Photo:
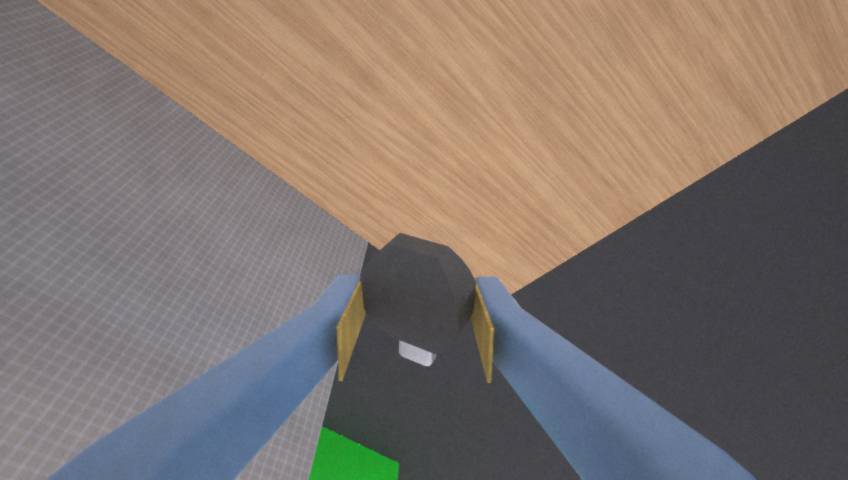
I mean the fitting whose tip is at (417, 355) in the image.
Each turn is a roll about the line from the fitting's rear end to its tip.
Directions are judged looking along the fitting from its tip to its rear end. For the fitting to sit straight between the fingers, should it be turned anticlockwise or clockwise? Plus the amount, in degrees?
27° clockwise
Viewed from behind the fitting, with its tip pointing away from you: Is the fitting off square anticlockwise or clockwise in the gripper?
Clockwise
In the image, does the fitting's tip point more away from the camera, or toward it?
Away
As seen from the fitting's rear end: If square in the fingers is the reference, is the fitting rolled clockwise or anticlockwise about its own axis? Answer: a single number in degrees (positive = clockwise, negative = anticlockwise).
27
